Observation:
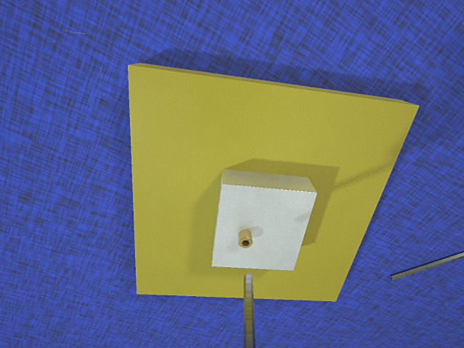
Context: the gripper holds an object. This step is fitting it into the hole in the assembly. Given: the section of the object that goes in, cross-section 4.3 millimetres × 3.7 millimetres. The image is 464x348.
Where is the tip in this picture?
(248, 276)
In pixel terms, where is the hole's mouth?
(245, 243)
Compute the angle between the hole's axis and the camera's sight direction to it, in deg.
46°
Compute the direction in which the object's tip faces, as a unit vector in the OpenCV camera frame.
[0.00, -0.25, 0.97]
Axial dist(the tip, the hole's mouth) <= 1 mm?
No
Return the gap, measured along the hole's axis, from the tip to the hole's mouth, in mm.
19.7 mm
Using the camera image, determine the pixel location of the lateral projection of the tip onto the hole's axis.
(248, 275)
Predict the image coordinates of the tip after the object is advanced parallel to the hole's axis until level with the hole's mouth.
(245, 243)
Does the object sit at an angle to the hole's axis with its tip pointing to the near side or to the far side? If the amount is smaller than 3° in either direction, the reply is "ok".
Far side
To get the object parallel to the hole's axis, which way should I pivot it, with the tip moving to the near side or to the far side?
Near side
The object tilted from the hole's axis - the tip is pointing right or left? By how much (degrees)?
Right, 3°
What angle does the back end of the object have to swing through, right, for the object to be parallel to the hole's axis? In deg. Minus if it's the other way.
3
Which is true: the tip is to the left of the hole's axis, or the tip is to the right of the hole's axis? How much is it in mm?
0.0 mm
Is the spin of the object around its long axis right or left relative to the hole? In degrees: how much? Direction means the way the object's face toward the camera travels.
Hard to tell from this view: probably between 35° left and 5° right. A closer look or another angle would help.
